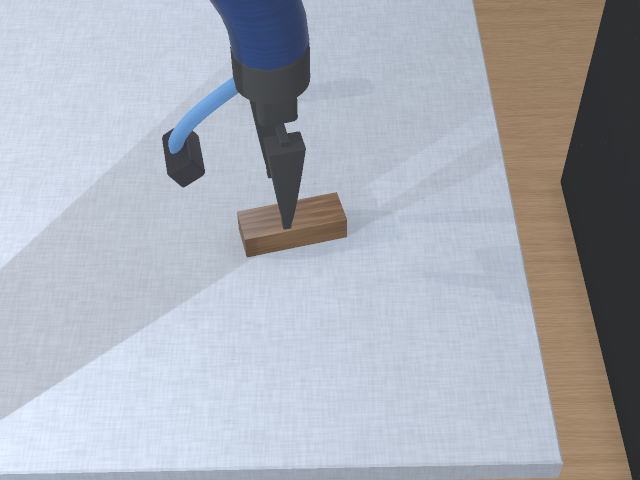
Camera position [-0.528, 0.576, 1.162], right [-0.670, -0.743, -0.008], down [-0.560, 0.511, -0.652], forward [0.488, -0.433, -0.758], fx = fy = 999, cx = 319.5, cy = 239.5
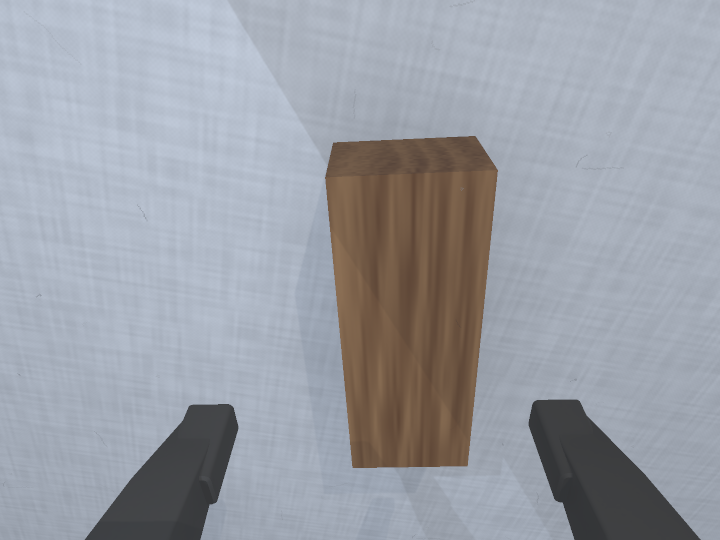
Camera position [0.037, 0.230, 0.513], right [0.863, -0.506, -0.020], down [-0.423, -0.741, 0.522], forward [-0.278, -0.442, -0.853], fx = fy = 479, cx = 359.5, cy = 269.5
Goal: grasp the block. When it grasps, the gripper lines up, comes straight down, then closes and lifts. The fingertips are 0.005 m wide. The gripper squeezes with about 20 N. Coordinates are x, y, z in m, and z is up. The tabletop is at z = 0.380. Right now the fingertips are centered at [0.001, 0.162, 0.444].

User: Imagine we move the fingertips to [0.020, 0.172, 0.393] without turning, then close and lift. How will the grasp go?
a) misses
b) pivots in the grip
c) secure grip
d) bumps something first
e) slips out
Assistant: c

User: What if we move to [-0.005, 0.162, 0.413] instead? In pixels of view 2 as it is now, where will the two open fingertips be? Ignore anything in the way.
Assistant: [247, 333] and [475, 328]

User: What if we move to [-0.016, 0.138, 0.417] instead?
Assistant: [263, 413] and [475, 410]

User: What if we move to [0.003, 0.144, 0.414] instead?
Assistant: [308, 367] and [530, 363]

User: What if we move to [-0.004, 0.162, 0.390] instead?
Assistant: [266, 285] and [465, 280]

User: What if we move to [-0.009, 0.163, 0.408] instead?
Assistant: [236, 324] and [456, 320]

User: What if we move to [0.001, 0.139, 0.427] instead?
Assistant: [305, 417] and [541, 414]
